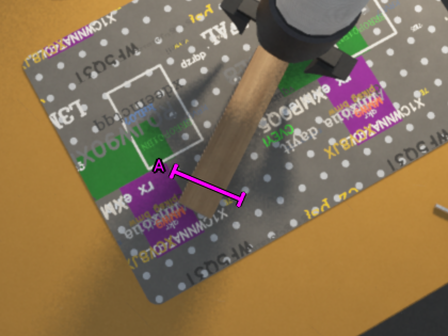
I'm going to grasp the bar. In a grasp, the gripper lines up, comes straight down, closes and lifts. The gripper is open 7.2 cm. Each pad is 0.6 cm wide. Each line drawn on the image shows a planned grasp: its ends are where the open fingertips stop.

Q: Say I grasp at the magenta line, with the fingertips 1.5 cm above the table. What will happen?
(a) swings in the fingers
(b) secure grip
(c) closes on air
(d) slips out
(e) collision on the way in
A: b
